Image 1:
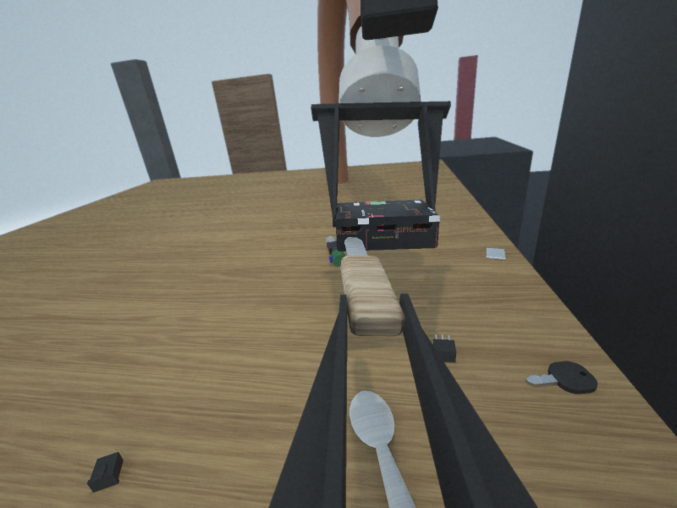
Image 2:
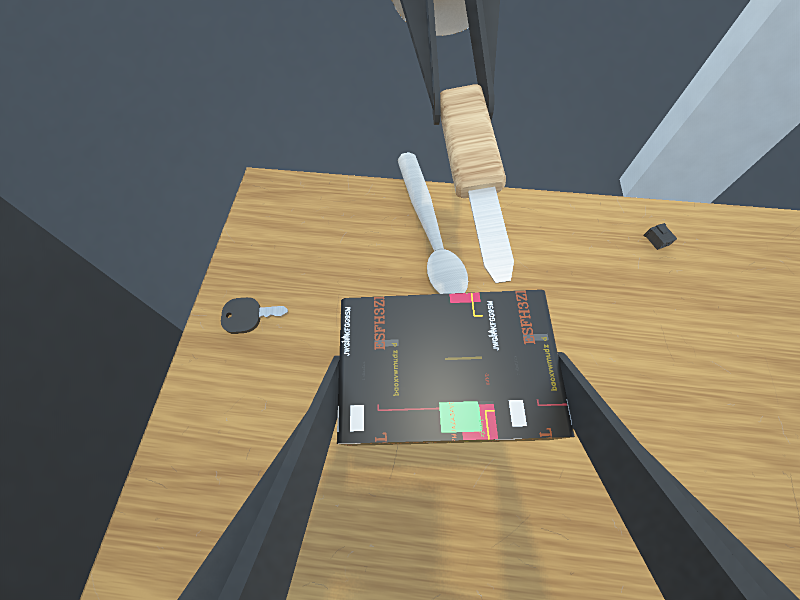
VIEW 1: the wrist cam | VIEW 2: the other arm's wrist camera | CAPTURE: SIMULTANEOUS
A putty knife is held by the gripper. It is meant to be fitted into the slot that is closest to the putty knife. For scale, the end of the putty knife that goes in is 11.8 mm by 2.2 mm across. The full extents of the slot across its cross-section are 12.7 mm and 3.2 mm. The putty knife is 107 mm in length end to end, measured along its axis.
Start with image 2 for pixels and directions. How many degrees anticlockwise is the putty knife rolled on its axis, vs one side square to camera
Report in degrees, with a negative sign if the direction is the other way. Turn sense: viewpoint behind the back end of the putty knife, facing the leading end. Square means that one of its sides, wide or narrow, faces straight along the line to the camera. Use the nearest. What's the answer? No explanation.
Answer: 12

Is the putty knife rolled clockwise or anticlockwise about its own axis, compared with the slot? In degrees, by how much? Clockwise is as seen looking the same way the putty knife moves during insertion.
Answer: Clockwise, 5 degrees

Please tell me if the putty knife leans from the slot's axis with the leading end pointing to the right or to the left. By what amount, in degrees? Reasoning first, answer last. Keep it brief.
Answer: Leading end at (503, 282)
50 mm back along its center line: (479, 182)
If it were straight, that would be at (487, 182)
The difference has a component of 7.6 px to the left
At about 2.31 px/mm, that's 7.6 / 2.31 = 3.3 mm
Its back end leans asin(3.3 / 50) = 4° that way, so its leading end points to the right
=> Right, 4 degrees

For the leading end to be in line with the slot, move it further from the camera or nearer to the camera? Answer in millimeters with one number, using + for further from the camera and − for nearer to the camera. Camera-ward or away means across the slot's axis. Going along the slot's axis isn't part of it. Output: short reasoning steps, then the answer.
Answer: Image 2: leading end at (503, 282), slot at (509, 299)
Image 1: leading end at (352, 238), slot at (351, 229)
Let g be the gap along the axis, d the offset away from image 2's camera, and s the offset to the right in image 2
s ≈ -1.3 mm
In image 2 it looks 7.2 mm out along the axis: 0.93 g - 0.36 d = 7.2
In image 1 it looks 6.3 mm out along the axis: 0.3 g + 0.9 d - 0.31 s = 6.3
Solving: g = 9.1 mm, d = 3.5 mm
=> -3.5

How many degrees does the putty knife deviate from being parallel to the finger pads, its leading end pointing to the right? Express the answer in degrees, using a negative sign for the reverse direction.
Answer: 5

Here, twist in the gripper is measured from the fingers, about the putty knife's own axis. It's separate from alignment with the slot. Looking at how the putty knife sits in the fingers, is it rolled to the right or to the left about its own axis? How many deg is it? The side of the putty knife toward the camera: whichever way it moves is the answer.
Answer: Left, 5 degrees

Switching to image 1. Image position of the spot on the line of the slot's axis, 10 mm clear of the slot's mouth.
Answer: (351, 233)

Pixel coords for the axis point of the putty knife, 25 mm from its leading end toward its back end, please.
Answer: (356, 250)

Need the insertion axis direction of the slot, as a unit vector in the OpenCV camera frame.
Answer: [0.03, -0.37, 0.93]

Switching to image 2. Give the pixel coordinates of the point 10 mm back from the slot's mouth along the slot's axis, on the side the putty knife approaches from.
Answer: (505, 275)

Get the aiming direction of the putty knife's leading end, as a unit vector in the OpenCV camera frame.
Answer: [0.09, 0.91, -0.40]

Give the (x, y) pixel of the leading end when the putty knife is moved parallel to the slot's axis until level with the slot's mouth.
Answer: (506, 303)

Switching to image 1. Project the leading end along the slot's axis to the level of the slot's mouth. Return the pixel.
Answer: (351, 233)

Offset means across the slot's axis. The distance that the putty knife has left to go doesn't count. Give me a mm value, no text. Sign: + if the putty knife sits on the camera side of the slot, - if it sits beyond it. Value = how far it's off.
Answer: -3.7

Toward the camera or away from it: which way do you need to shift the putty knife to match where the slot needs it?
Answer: Toward
